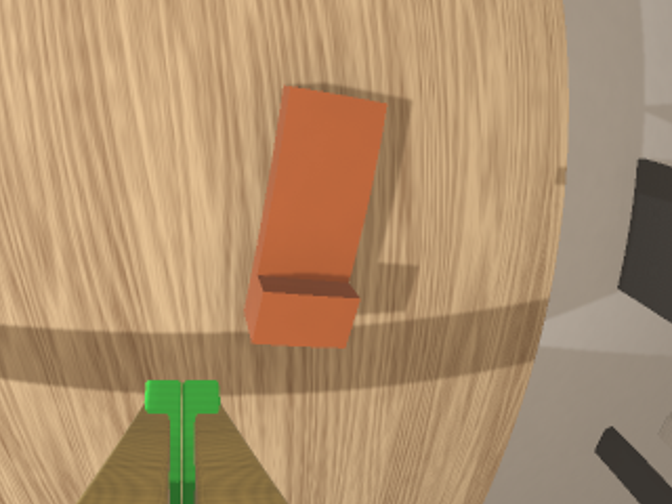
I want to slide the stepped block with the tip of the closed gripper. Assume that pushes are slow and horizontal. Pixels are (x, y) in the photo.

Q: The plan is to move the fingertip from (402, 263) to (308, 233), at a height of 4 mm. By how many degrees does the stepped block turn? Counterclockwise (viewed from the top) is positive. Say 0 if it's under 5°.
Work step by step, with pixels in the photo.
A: In the photo, it goes mostly left.
The center of mass is at (311, 237). Projected to the push's height, it's at (308, 232).
The push's line passes through the center of mass.
Pushing left, through the center of mass, slides it with almost no turn.
Answer: 0
